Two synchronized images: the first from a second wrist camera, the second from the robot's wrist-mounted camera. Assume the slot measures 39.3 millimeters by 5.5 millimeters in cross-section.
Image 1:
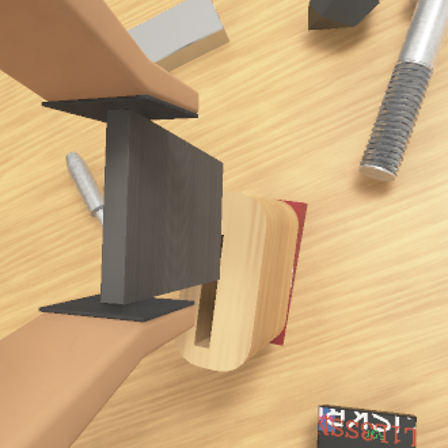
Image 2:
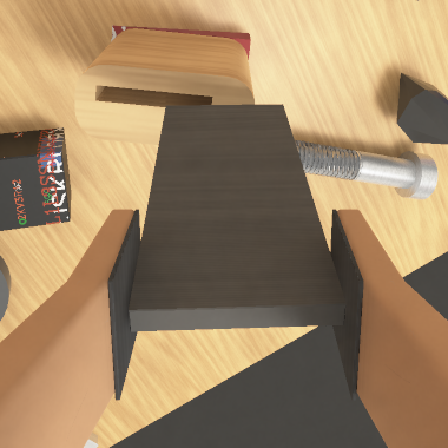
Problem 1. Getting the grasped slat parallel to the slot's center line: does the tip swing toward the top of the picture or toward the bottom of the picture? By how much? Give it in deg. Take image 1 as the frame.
up, 1°
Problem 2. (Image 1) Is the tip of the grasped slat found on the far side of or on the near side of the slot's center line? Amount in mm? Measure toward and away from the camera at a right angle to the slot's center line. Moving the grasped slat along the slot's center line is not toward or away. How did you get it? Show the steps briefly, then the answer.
Image 1: tip at (214, 220), slot at (208, 290)
Image 2: tip at (224, 111), slot at (154, 98)
Let g be the gap along the axis, d the offset away from image 1's camera, and s the offset downward in image 1
s ≈ -23.0 mm
In image 1 it looks -8.9 mm out along the axis: 0.31 g + 0.94 d + 0.16 s = -8.9
In image 2 it looks -4.4 mm out along the axis: 0.33 g - 0.79 d + 0.52 s = -4.4
Solving: g = 5.4 mm, d = -7.3 mm
Final answer: near side, 7.3 mm
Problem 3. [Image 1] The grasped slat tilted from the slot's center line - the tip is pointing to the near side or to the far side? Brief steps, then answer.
Tip at (214, 220)
50 mm back along its center line: (173, 214)
If it were straight, that would be at (160, 219)
The difference has a component of 14.0 px to the near side
At about 3.6 px/mm, that's 14.0 / 3.6 = 3.9 mm
Its back end leans asin(3.9 / 50) = 4° that way, so its tip points to the far side
Final answer: far side
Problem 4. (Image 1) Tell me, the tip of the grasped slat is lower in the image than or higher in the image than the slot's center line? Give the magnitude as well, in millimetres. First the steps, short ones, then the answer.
Tip at (214, 220), slot at (208, 290)
Gap along the axis ≈ 5.2 mm
Pushed straight in, it lands at (218, 221)
Its miss has a component of 67.5 px toward the top of the picture
Scale that way ≈ 2.94 px/mm
Offset = 67.5 / 2.94 = 23.0 mm
Final answer: higher, 23.0 mm
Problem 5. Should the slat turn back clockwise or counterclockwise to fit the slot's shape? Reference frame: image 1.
clockwise
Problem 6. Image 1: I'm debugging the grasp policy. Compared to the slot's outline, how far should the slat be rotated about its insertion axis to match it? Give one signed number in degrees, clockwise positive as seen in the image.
6°
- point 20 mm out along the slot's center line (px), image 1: (190, 296)
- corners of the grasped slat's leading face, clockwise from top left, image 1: (208, 163), (223, 162), (219, 279), (205, 278)
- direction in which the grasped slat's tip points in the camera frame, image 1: [0.33, 0.04, 0.94]
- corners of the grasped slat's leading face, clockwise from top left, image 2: (165, 105), (283, 103), (282, 117), (166, 119)
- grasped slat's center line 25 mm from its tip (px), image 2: (226, 145)
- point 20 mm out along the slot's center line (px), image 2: (146, 118)
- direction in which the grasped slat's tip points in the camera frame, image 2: [-0.04, -0.37, 0.93]
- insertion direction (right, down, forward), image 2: [-0.02, -0.30, 0.95]
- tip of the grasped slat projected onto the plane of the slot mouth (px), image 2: (224, 106)
